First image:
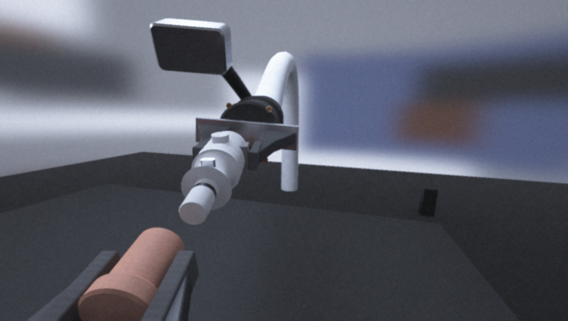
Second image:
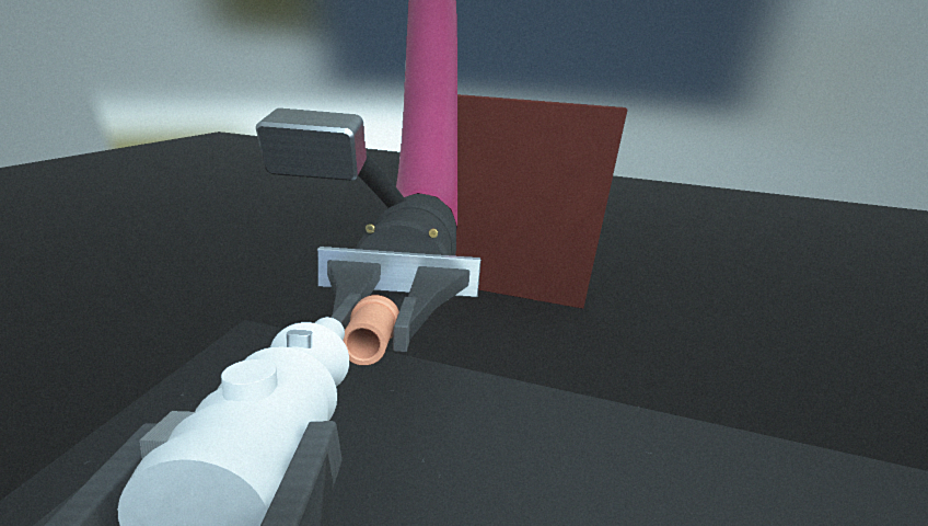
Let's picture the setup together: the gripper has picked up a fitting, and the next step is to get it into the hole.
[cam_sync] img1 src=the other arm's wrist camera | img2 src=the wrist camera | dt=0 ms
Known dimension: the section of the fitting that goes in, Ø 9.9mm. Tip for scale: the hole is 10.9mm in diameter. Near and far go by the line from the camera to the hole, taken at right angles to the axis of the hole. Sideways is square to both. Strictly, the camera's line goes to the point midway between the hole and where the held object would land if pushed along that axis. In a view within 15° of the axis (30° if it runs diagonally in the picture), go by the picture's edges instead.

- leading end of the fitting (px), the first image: [192, 213]
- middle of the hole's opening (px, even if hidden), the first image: [161, 246]
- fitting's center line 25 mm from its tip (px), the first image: [211, 180]
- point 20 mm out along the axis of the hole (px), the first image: [184, 211]
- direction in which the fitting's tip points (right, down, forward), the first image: [0.01, 0.39, -0.92]
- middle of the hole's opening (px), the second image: [362, 344]
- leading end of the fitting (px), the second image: [328, 331]
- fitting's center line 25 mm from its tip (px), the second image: [299, 374]
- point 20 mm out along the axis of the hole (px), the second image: [347, 376]
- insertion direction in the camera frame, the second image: [-0.02, -0.25, 0.97]
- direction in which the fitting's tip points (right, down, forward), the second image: [-0.03, -0.25, 0.97]
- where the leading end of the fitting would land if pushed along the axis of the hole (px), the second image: [336, 321]
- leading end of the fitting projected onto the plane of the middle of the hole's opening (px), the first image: [184, 227]
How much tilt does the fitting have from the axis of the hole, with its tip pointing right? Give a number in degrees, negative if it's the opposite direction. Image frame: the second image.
-1
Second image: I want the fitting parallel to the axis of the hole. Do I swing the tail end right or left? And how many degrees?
1° left
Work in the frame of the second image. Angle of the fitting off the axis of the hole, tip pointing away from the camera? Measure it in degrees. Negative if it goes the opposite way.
0
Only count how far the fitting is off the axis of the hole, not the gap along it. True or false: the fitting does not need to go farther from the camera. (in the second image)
False
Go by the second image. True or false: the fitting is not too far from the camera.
True
